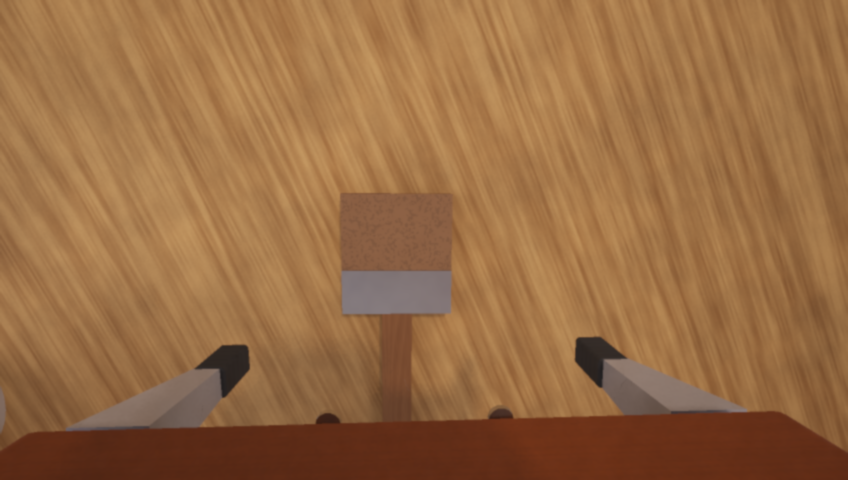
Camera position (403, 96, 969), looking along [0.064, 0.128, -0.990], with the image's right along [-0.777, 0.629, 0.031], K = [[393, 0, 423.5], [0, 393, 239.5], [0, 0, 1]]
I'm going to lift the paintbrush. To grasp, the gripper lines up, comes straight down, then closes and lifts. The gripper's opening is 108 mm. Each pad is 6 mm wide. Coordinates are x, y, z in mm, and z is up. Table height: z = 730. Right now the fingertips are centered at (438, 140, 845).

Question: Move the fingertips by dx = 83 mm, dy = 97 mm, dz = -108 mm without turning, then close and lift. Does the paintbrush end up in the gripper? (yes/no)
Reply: yes

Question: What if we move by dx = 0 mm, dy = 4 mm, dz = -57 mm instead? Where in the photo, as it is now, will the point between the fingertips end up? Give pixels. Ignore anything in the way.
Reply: (418, 308)

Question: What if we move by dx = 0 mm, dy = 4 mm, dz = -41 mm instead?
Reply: (419, 319)

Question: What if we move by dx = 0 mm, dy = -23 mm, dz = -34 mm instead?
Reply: (378, 277)

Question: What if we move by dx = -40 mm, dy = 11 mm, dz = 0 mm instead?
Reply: (528, 305)

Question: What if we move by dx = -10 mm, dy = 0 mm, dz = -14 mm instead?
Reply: (435, 320)

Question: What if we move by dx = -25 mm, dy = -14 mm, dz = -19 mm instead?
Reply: (442, 265)

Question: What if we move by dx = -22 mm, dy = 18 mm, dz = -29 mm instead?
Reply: (484, 322)

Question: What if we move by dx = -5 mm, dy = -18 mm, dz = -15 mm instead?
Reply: (392, 291)
